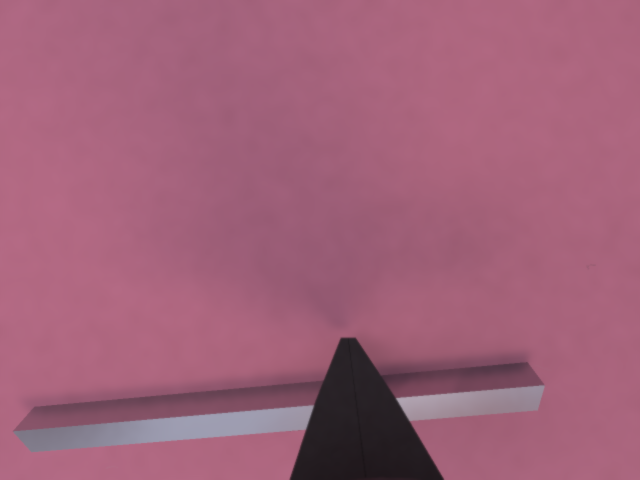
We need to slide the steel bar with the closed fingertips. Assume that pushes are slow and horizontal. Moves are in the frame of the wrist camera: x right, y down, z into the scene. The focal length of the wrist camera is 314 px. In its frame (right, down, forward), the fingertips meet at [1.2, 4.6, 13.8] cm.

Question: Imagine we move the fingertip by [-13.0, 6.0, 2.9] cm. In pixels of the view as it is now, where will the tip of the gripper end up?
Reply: [99, 438]

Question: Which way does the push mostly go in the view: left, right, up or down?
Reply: left

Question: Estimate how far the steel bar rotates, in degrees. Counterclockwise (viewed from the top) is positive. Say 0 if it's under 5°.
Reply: 8
